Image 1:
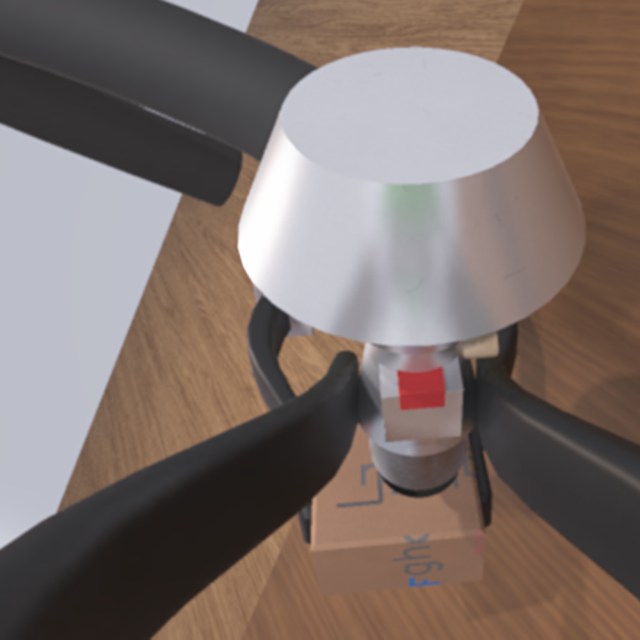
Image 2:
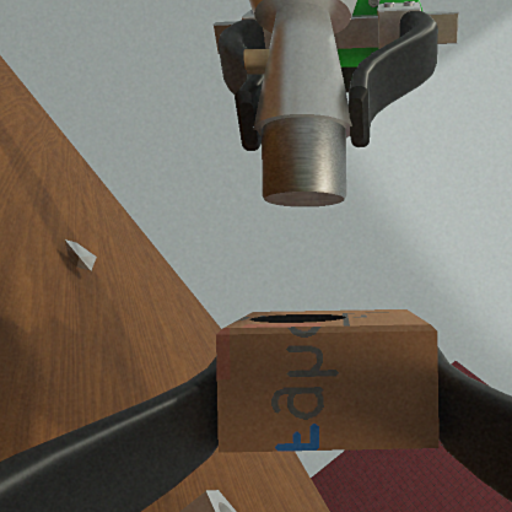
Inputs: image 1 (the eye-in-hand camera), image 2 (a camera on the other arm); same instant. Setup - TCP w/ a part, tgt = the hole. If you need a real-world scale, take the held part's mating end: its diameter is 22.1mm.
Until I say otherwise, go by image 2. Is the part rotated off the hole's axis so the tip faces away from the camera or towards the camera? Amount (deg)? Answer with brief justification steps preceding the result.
Tip at [304, 199]
50 mm back along its center line: [303, 14]
If it were straight, that would be at [301, 7]
The difference has a component of 6.7 px away from the camera
At about 1.65 px/mm, that's 6.7 / 1.65 = 4.1 mm
Its tail end leans asin(4.1 / 50) = 5° that way, so its tip points towards the camera
=> 5° towards

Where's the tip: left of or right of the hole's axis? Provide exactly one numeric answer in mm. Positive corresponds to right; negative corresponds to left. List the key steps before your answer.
Tip at [304, 199], hole at [298, 318]
Gap along the axis ≈ 29.5 mm
Pushed straight in, it lands at [306, 312]
Its miss has a component of 8.5 px right
Scale that way ≈ 4.04 px/mm
Offset = 8.5 / 4.04 = 2.1 mm
=> 2.1

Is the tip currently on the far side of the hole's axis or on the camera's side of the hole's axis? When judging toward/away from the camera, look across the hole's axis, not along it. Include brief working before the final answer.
Image 2: tip at [304, 199], hole at [298, 318]
Image 1: tip at [418, 448], hole at [419, 462]
Let g be the gap along the axis, d the offset away from image 2's camera, and s the offset to the right in image 2
s ≈ 2.1 mm
In image 2 it looks 30.9 mm out along the axis: 1.0 g + 0.09 d = 30.9
In image 1 it looks 3.2 mm out along the axis: 0.58 g - 0.81 d - 0.1 s = 3.2
Solving: g = 29.4 mm, d = 16.8 mm
=> Far side
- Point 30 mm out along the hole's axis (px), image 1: [417, 389]
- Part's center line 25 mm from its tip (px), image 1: [417, 381]
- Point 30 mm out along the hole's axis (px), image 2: [295, 189]
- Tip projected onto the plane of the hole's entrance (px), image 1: [420, 518]
